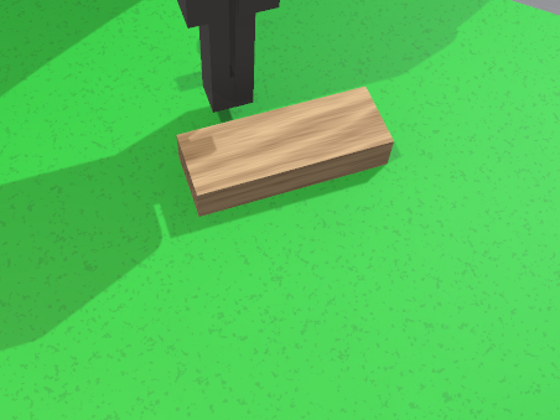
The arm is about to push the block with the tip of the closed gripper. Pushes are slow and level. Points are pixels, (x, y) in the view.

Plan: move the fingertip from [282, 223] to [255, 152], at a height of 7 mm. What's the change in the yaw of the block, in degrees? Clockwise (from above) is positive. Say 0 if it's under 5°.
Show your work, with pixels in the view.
In the view, it goes mostly up.
The center of mass is at [284, 149]. Projected to the push's height, it's at [284, 154].
The push's line passes left of the center of mass.
Pushing up, left of the center of mass, turns it clockwise.
Answer: 20
